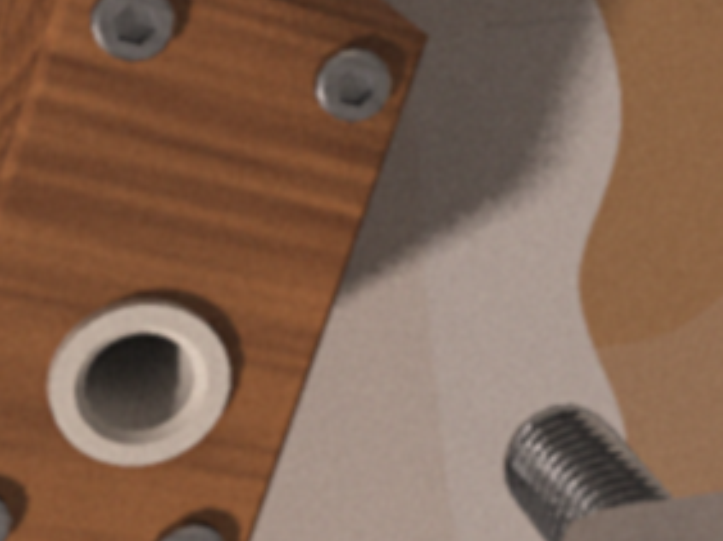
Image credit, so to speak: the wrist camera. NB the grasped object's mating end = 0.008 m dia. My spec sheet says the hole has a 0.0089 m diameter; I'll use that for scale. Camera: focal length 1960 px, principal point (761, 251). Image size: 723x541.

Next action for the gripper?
Swing the grasped object's tail end 3° to the right and 2° toward the bottom of the picture, pivoting on its tip. Move the grasped object 19.6 mm to the left and 9.8 mm toward the bottom of the picture. Then push it straight in.
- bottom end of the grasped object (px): (559, 457)
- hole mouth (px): (141, 386)
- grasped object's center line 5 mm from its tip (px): (583, 489)
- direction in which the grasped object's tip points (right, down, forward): [-0.40, -0.30, 0.86]
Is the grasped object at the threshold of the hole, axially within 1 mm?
no
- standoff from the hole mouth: 44.8 mm
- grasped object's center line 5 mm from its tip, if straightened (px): (587, 490)
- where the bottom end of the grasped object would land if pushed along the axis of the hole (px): (365, 235)
